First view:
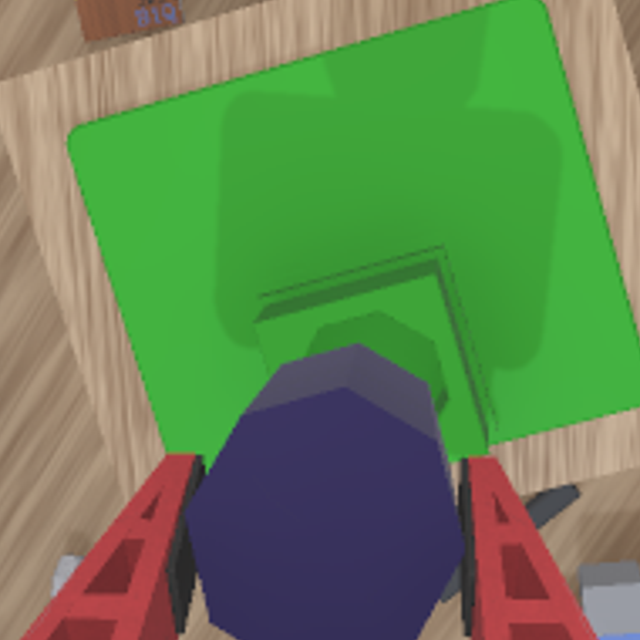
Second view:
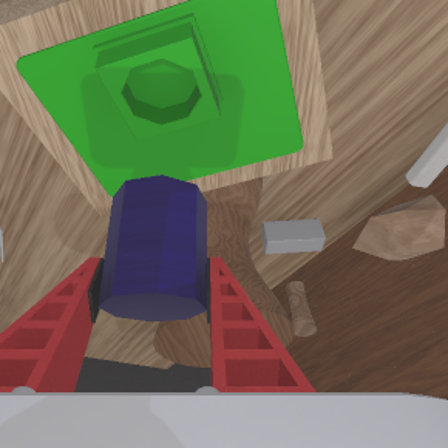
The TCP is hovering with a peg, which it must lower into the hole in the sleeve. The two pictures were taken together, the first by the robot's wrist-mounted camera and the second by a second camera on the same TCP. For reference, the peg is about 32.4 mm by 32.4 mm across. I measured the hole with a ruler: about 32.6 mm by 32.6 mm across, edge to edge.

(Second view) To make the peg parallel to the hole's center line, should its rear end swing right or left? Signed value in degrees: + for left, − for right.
-3
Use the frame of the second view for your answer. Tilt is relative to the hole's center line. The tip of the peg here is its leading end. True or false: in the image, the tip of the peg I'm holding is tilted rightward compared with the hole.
True
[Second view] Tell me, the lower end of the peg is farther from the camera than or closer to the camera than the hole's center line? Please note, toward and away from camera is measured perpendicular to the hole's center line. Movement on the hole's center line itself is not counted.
Farther
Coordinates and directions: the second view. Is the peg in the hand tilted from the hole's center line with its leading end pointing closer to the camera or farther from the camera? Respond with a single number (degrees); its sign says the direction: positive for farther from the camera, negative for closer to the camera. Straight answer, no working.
-12
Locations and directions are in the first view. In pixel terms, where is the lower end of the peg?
(344, 449)
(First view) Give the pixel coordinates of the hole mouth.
(370, 389)
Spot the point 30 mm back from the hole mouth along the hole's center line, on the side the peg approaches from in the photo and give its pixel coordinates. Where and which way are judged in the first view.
(355, 451)
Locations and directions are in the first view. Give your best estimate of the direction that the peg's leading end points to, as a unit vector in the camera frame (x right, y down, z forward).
[-0.01, 0.11, 0.99]
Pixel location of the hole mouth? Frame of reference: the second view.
(161, 94)
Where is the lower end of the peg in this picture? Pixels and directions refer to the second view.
(160, 199)
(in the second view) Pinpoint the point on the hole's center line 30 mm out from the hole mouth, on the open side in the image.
(160, 139)
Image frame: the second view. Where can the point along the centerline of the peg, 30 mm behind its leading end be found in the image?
(155, 278)
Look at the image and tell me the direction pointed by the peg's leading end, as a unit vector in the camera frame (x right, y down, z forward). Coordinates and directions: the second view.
[0.00, -0.83, 0.56]
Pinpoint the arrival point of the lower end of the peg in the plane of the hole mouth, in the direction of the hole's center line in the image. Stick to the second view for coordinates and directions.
(161, 114)
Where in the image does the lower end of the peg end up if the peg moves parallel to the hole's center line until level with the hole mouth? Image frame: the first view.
(374, 342)
